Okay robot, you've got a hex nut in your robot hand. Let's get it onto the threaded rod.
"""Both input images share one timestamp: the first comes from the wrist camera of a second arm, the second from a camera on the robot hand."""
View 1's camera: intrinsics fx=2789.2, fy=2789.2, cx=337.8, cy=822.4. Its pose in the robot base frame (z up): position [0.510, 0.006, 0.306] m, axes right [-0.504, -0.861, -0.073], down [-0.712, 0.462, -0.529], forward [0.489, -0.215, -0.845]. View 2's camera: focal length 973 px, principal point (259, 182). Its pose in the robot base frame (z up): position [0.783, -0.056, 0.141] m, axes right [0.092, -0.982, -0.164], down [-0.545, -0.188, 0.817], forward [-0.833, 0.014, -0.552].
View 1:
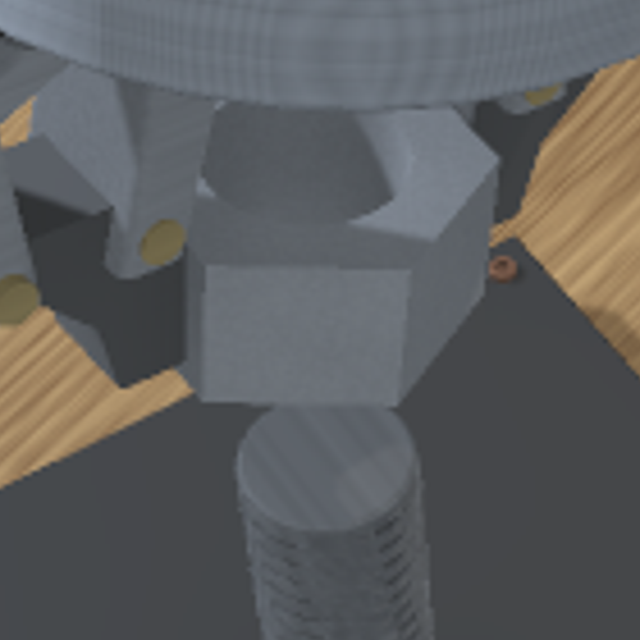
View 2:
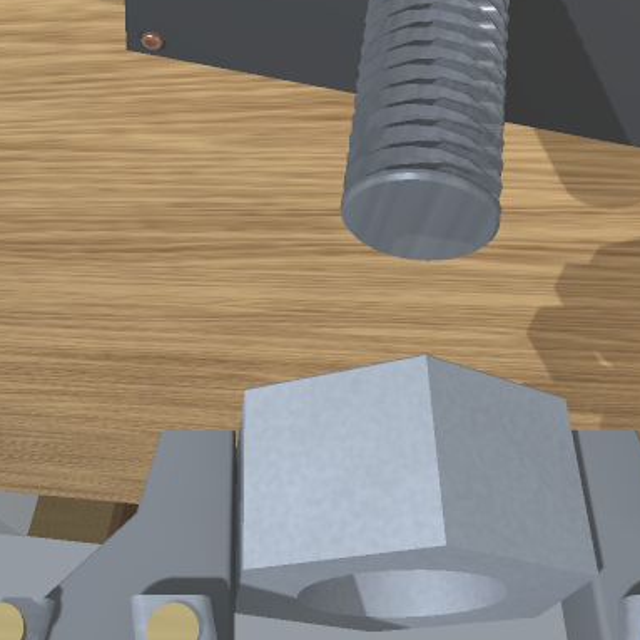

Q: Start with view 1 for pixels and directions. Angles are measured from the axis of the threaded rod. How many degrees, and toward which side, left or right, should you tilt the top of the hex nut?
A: 8 degrees, left

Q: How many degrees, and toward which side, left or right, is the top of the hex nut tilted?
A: 8 degrees, right

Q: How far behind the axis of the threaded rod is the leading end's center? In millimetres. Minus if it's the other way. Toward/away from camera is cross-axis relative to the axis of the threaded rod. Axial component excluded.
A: -1

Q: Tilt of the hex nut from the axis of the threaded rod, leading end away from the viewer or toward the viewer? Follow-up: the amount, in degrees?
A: toward, 5°

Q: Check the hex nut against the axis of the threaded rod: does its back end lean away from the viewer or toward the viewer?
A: away

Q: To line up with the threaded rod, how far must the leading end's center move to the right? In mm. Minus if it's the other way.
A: 1
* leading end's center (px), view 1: (296, 293)
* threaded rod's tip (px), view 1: (326, 456)
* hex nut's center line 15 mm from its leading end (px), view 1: (302, 171)
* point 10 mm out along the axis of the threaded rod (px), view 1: (319, 394)
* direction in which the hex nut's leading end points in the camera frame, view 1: [-0.05, 0.62, 0.79]
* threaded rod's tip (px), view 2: (418, 222)
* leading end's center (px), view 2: (389, 426)
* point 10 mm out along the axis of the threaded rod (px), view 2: (412, 295)
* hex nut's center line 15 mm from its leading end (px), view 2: (401, 573)
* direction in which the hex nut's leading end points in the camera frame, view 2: [0.00, -0.82, 0.57]
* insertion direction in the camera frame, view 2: [0.16, -0.82, 0.55]
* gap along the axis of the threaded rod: 26 mm
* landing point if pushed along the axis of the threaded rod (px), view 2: (408, 221)
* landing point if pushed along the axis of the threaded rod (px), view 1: (317, 462)

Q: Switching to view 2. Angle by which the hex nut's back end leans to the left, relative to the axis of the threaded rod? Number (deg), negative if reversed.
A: -9

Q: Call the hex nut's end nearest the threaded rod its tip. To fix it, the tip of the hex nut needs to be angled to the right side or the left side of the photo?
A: It needs to be angled to the right side.
